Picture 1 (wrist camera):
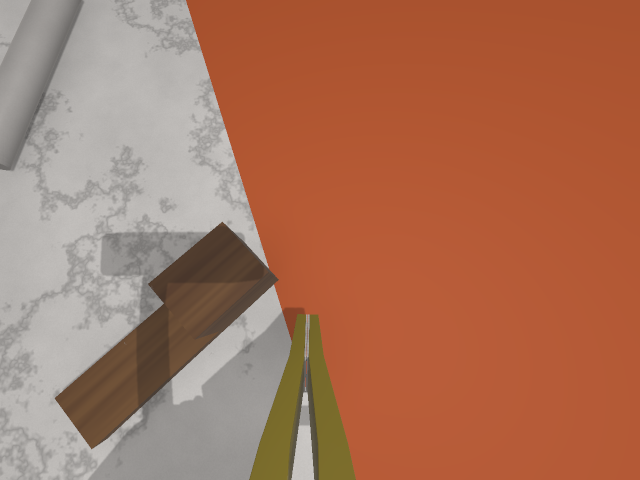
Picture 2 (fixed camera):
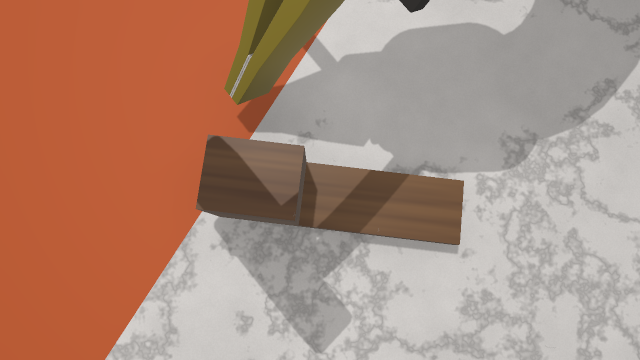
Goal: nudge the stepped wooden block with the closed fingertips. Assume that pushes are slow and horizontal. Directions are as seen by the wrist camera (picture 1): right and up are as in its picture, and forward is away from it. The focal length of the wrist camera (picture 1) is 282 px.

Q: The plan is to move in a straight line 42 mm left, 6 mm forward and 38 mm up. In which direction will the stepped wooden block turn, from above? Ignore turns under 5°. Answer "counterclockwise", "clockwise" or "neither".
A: counterclockwise
